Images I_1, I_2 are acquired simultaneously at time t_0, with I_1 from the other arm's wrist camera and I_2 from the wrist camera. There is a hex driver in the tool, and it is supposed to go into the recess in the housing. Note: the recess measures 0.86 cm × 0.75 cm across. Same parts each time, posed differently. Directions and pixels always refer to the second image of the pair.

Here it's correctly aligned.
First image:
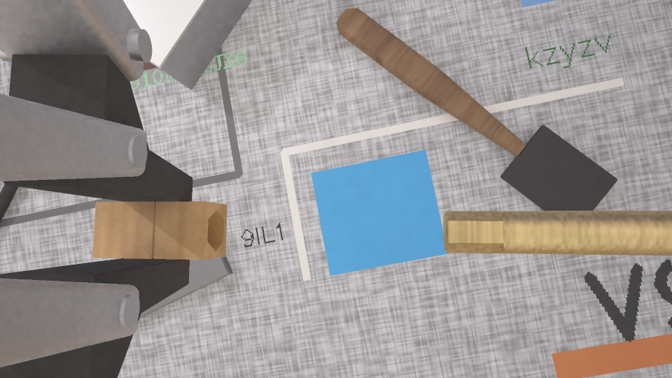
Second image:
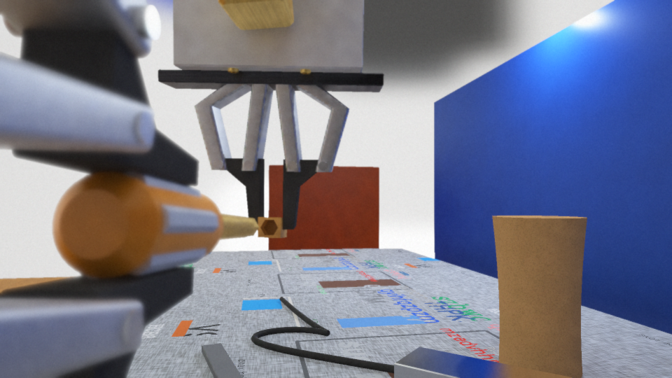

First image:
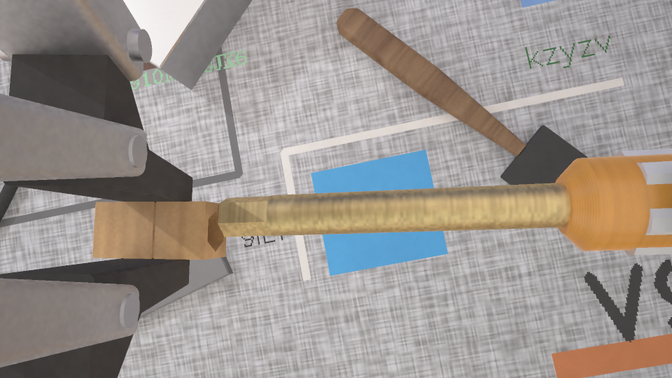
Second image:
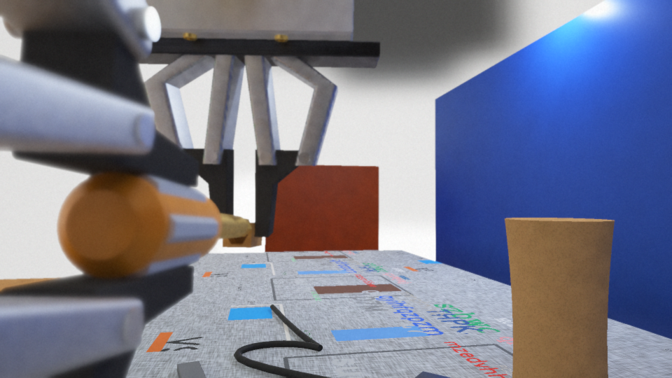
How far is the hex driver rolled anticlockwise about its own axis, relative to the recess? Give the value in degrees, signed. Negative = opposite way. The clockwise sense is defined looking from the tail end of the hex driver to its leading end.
-10.9
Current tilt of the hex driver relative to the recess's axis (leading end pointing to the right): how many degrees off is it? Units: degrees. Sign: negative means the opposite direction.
-2.0
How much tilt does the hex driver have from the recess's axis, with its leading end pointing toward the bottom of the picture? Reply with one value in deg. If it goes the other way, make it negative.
-0.2
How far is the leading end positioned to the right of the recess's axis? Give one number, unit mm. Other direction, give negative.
3
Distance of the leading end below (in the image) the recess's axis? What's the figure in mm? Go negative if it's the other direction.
-3
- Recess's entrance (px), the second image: (237, 234)
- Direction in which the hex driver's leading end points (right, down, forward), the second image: [-0.03, 0.09, 1.00]

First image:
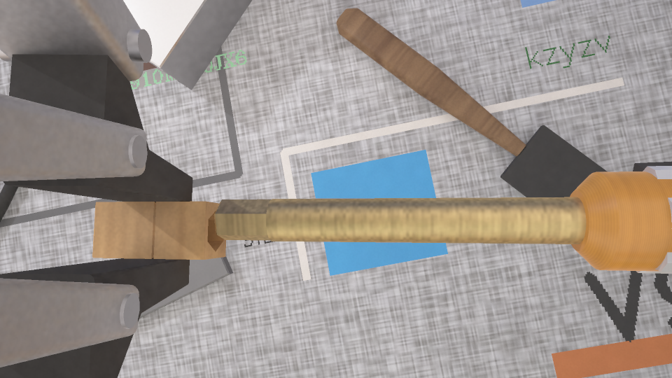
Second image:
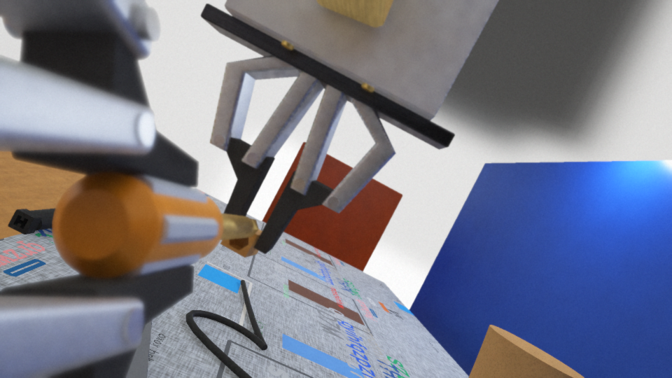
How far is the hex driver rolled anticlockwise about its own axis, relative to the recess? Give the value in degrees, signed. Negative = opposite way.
15.5
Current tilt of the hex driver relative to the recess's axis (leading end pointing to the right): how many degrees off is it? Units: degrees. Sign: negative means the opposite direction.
0.0
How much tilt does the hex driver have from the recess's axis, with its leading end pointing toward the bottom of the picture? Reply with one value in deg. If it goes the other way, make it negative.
0.0
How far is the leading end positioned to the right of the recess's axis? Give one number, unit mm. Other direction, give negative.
5
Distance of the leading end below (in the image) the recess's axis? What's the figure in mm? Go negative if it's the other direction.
-5
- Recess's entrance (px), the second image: (238, 239)
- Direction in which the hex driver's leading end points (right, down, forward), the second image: [0.00, 0.09, 1.00]
